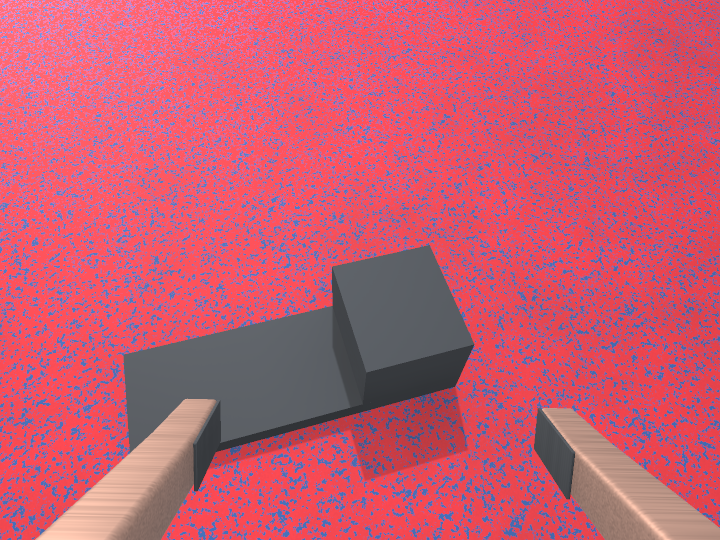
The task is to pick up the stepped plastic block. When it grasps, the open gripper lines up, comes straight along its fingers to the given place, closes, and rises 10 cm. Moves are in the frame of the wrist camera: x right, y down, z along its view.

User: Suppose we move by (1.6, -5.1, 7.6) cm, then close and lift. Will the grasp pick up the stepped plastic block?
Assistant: No.

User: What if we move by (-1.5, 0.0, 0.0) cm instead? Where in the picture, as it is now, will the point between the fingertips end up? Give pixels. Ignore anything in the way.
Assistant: (324, 424)
